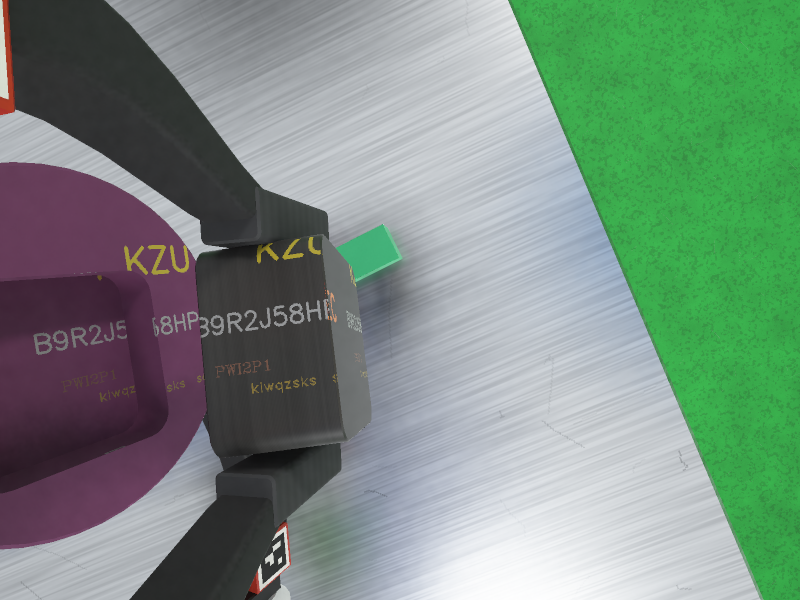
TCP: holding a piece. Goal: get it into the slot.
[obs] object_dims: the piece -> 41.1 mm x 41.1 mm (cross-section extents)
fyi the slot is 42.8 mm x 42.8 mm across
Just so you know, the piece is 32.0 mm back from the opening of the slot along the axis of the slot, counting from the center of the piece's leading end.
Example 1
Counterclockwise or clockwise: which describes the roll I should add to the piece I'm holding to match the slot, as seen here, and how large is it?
Counterclockwise, 11°.

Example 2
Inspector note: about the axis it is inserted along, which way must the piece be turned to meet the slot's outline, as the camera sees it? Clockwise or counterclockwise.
counterclockwise

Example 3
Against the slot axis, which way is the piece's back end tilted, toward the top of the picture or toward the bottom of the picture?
Up

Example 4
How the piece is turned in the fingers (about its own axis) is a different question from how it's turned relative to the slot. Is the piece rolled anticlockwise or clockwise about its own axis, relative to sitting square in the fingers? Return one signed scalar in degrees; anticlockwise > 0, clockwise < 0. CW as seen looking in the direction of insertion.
-8

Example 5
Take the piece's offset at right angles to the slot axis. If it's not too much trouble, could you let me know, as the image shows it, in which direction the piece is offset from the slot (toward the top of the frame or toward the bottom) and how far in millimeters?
Toward the top of the frame, 2.6 mm

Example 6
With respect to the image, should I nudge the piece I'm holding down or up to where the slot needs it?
down

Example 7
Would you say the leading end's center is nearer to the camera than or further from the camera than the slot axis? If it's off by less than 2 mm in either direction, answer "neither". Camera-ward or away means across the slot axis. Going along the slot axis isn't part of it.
Further

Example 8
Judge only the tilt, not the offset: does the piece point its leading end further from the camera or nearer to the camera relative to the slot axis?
Nearer

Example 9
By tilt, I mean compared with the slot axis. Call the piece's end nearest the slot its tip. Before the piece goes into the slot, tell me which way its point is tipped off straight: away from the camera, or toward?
Toward

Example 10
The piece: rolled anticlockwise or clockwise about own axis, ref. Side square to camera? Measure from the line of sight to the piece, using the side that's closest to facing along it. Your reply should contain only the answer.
Clockwise
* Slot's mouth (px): (75, 368)
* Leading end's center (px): (243, 354)
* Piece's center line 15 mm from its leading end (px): (306, 345)
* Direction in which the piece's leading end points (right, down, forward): [-0.99, 0.14, 0.05]
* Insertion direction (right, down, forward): [-0.88, 0.06, 0.47]
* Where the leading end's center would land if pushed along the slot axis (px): (153, 356)
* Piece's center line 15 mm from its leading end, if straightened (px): (293, 353)
